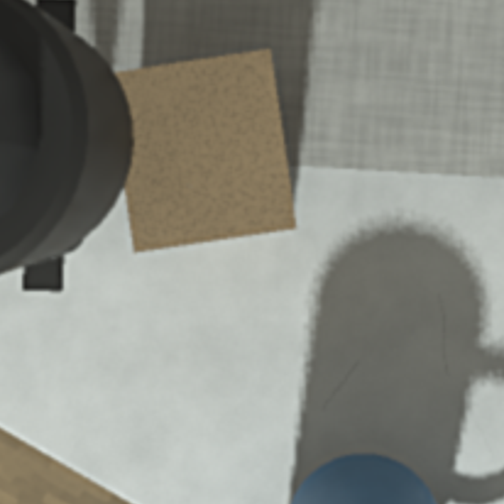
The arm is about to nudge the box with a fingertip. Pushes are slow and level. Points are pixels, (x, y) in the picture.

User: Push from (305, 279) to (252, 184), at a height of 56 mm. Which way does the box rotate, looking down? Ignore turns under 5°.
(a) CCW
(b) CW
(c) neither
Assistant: a
